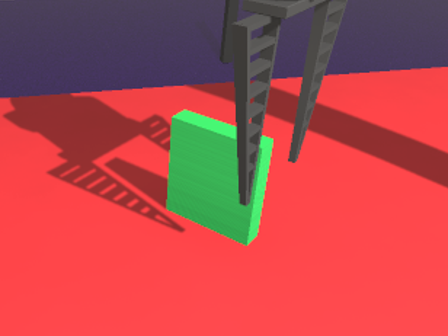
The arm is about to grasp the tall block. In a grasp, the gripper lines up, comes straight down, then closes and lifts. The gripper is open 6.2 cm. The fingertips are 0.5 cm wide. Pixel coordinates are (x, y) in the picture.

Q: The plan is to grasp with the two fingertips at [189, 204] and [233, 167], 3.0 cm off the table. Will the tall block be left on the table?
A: No.
